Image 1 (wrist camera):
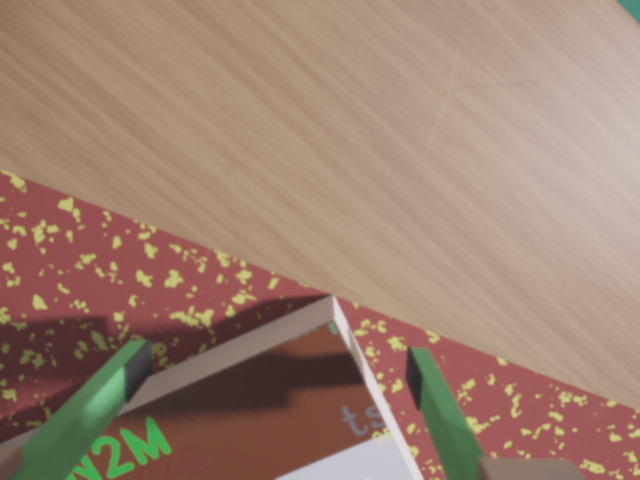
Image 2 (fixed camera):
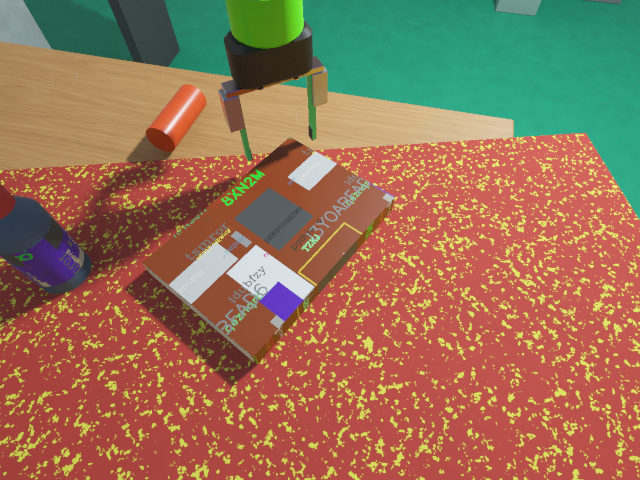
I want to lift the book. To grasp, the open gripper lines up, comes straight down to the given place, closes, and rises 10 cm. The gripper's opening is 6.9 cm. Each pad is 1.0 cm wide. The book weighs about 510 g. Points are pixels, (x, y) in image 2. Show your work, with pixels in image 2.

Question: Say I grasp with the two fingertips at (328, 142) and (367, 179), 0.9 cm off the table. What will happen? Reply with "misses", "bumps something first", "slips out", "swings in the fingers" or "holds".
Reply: Way in: clear.
Between the pads: nothing. They close 0.8 cm to the side of it.
Answer: misses
